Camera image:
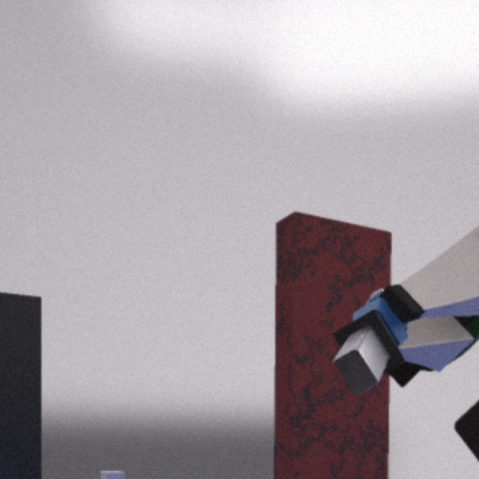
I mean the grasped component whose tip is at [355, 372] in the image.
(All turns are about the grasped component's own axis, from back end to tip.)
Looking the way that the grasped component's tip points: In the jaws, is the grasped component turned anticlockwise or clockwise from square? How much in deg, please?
Anticlockwise, 17°
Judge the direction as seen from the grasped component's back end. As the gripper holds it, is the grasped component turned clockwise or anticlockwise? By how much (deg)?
Anticlockwise, 17°
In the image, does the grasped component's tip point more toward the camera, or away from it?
Toward
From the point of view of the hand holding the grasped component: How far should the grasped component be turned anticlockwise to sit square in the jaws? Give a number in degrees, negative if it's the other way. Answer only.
-17
